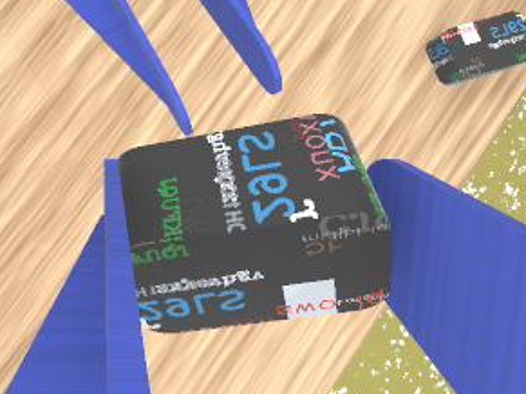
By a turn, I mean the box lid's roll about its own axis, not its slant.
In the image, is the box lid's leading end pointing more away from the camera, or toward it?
Away

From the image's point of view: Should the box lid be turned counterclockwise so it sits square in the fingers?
No

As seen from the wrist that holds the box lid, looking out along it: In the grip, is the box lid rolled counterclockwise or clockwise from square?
Counterclockwise

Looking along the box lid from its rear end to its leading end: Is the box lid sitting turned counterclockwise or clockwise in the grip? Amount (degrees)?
Counterclockwise, 16.2°
